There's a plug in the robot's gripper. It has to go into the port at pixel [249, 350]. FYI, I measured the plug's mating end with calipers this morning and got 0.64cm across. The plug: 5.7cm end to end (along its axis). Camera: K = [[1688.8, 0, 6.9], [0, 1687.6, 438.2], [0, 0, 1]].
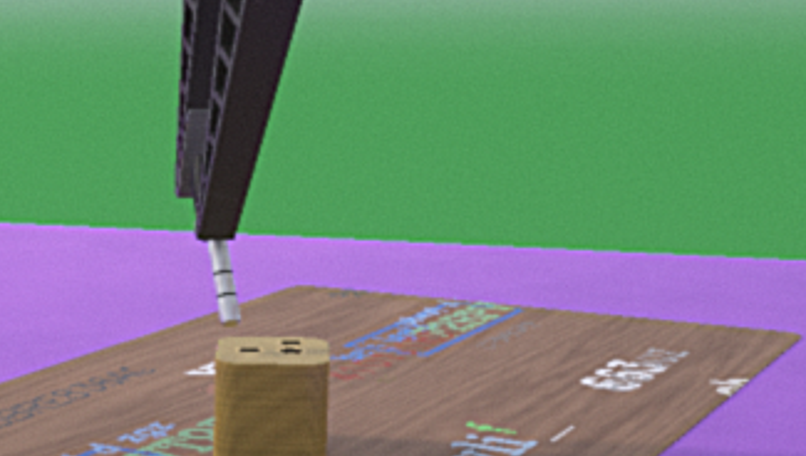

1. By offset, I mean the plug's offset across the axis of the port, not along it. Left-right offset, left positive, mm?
5.9 mm
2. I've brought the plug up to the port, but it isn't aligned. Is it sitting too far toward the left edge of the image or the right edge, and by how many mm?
The left edge, 5.9 mm
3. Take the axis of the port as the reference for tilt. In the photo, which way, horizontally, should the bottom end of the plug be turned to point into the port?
Left
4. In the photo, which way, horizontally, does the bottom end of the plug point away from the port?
Right
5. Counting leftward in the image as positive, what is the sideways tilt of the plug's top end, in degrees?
10°
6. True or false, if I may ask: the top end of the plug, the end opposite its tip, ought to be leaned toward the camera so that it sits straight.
True
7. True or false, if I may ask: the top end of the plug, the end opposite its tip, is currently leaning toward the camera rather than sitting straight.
False
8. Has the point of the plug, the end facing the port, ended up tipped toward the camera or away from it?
Toward the camera
